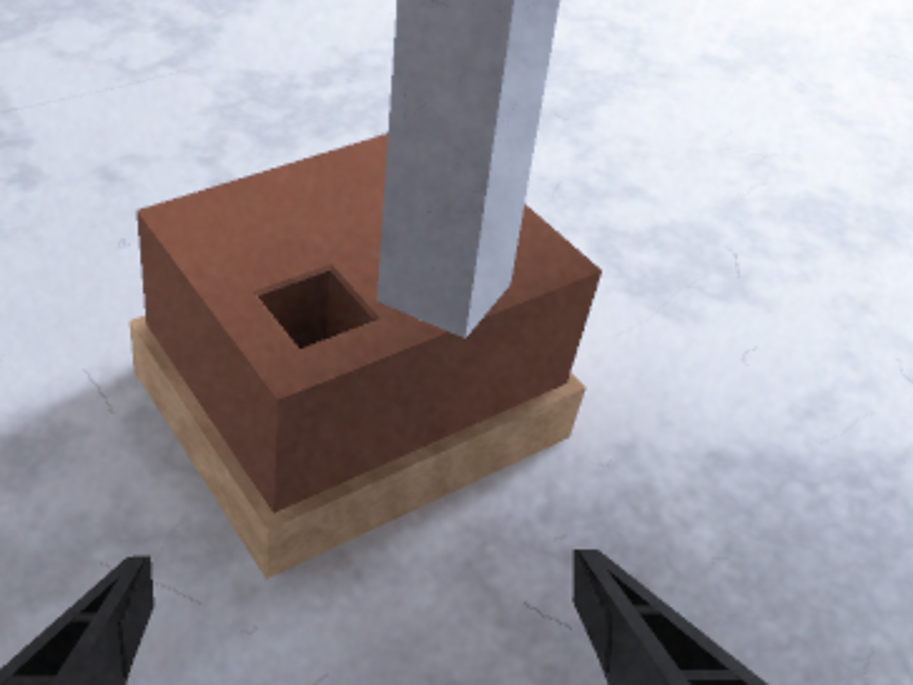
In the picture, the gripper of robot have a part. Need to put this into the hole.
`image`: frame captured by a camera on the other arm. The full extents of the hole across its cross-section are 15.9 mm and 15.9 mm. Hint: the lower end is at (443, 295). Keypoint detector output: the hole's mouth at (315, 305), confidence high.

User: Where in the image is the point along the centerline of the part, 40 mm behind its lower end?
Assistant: (474, 43)
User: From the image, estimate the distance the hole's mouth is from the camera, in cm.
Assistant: 19.9 cm
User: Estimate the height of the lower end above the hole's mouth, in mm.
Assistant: 30 mm
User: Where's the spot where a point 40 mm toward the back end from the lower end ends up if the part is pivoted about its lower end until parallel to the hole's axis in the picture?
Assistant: (488, 50)
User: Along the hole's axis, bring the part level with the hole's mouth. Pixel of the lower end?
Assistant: (420, 427)
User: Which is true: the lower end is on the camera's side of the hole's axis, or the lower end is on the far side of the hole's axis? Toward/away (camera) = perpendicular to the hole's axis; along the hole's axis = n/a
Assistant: Camera's side
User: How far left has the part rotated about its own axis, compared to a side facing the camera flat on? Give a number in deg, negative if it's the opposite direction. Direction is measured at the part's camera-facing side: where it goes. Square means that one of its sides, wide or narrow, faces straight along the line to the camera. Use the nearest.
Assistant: +24
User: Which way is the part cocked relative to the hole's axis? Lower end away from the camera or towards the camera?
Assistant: Towards
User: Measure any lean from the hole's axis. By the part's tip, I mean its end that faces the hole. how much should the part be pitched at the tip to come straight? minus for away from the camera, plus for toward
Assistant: -2°
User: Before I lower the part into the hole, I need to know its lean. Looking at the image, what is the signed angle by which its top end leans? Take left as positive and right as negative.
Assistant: 2°
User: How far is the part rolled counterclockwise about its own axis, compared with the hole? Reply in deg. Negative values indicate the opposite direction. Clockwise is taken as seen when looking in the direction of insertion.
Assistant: +26
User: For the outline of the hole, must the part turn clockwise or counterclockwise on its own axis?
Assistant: Clockwise
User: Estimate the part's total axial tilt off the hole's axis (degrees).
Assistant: 3°
